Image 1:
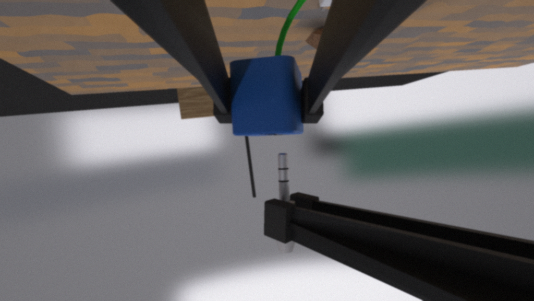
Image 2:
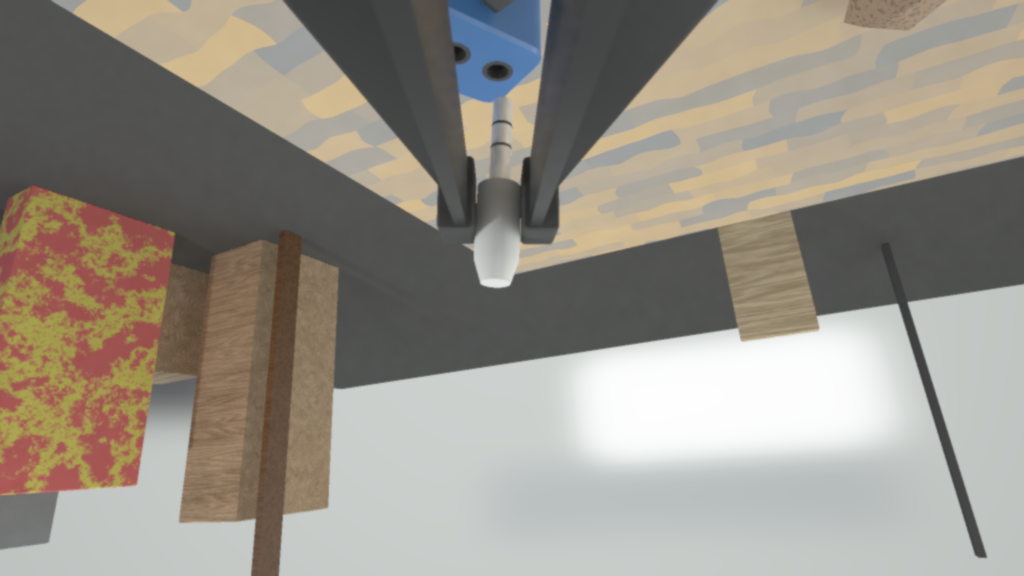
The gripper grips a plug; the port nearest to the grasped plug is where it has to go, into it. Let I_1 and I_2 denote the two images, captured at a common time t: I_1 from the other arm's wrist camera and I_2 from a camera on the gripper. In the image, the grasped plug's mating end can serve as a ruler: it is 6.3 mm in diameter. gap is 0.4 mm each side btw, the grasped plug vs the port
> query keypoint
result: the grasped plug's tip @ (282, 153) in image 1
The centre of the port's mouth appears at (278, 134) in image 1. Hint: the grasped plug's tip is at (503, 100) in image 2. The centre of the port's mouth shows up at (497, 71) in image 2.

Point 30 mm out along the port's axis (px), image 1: (280, 183)
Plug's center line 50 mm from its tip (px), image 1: (285, 234)
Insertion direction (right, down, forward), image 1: [-0.04, -1.00, -0.03]
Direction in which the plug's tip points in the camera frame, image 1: [-0.03, -1.00, 0.01]
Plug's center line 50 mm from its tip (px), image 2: (496, 251)
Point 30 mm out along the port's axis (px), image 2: (497, 156)
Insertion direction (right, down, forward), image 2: [0.00, -0.97, 0.26]
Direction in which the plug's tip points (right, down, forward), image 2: [0.03, -0.96, 0.28]
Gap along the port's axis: 11 mm
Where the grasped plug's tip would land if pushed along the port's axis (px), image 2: (503, 69)
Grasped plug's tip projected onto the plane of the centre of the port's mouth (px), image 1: (282, 134)
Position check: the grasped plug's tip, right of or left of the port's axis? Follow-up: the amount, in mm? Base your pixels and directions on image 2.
Right, 2 mm
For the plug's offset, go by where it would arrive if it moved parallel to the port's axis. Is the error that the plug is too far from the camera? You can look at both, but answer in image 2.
No
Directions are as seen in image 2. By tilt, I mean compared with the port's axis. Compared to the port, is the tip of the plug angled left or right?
Right.
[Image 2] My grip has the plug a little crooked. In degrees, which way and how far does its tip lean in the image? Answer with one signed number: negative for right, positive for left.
-2°
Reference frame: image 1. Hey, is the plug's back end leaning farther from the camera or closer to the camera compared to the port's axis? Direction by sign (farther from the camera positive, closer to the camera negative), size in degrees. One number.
-2
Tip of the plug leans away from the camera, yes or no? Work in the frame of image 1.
Yes
